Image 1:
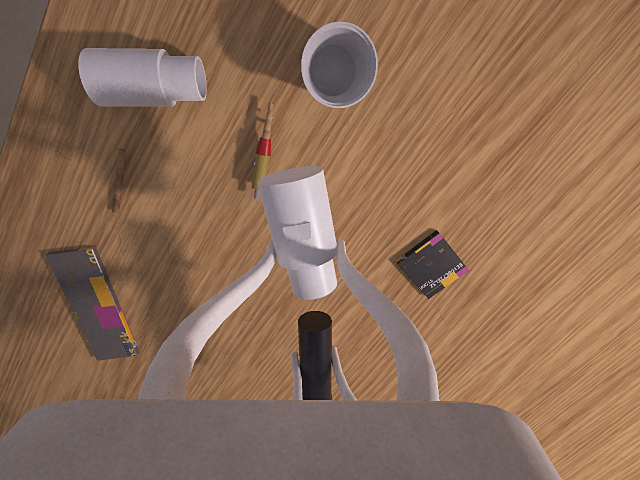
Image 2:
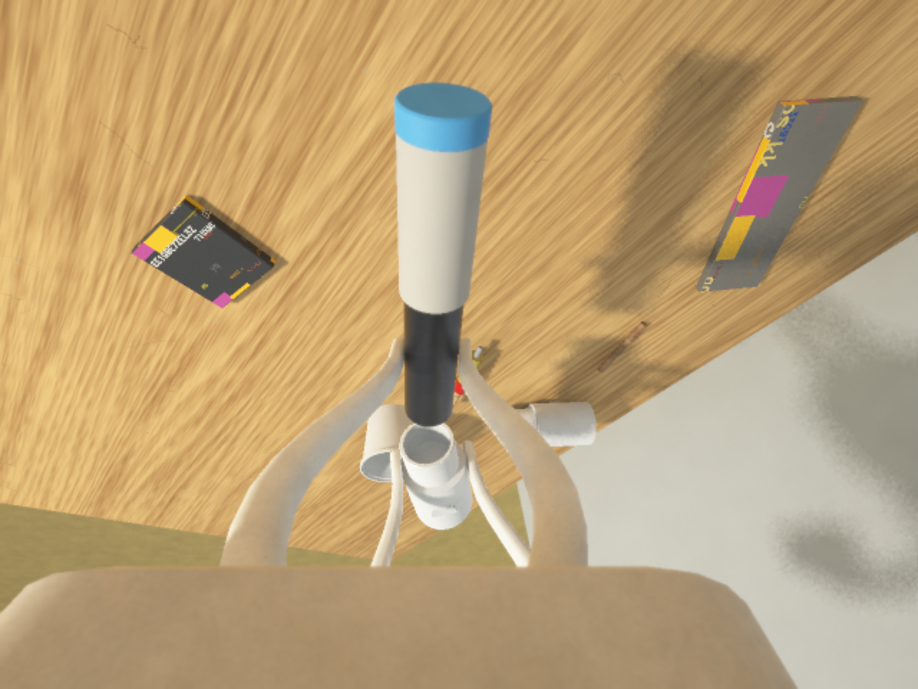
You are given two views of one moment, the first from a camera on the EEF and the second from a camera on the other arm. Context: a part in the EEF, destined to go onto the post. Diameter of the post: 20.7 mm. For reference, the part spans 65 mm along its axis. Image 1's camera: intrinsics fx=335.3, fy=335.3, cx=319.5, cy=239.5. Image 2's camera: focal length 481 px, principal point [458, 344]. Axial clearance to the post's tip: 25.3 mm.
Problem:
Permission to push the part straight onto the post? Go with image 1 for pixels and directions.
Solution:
No. Swing the part's rear end 10° to the right, pivoting on its leading end. Shift the part 1.8 mm away from the viewer. Then guide it straight on.
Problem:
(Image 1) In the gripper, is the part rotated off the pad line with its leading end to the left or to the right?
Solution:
right
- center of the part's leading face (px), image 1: [314, 286]
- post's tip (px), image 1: [314, 320]
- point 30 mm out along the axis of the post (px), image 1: [314, 277]
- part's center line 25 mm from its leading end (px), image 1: [306, 247]
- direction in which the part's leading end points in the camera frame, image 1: [0.18, 0.90, 0.39]
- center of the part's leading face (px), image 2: [426, 442]
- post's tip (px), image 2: [428, 406]
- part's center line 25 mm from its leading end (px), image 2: [434, 467]
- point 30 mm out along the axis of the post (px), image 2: [427, 444]
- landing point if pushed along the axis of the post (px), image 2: [428, 410]
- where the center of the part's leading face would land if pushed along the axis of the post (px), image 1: [315, 322]
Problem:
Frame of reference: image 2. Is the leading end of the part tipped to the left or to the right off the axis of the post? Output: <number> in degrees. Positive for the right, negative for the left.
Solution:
-10
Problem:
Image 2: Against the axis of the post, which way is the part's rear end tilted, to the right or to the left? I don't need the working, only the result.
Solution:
right
